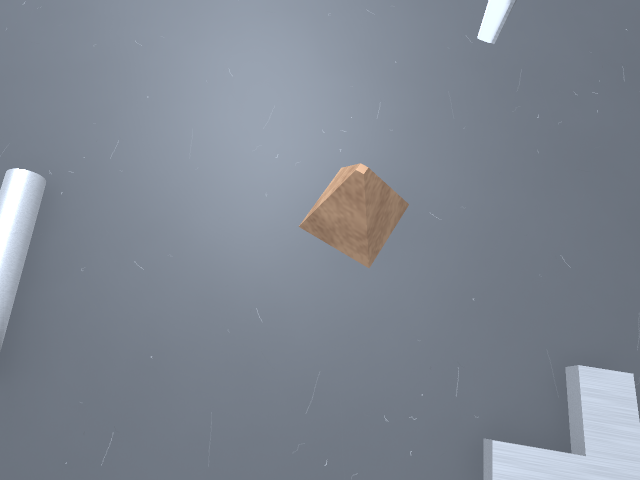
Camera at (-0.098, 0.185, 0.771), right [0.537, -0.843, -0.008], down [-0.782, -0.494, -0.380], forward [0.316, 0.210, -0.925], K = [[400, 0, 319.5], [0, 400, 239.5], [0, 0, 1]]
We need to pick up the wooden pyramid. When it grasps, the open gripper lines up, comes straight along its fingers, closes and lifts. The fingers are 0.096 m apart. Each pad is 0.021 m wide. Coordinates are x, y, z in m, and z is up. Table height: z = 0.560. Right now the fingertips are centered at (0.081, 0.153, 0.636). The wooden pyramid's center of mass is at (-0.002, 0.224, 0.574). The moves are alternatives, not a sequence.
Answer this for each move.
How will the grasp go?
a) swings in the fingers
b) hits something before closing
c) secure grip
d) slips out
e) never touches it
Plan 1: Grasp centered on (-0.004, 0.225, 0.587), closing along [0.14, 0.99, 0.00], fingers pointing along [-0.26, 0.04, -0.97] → c
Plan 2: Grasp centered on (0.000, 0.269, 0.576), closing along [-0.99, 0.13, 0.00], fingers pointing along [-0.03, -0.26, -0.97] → e
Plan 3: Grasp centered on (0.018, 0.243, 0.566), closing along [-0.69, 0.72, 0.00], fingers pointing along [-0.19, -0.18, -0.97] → d
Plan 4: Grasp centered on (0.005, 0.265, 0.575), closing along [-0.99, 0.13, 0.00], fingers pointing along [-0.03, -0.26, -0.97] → e
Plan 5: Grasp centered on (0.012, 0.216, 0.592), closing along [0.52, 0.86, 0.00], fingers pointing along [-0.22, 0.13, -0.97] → d
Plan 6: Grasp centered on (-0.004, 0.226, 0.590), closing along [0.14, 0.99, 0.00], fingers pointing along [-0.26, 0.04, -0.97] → c
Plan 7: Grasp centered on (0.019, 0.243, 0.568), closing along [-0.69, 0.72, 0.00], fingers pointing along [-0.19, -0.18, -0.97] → d
